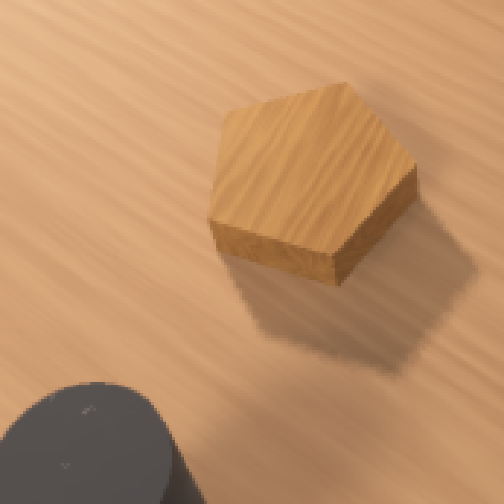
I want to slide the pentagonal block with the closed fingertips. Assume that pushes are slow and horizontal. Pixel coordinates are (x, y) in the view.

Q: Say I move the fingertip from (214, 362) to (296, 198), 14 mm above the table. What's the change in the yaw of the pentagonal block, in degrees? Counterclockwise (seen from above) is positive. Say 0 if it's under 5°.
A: 0
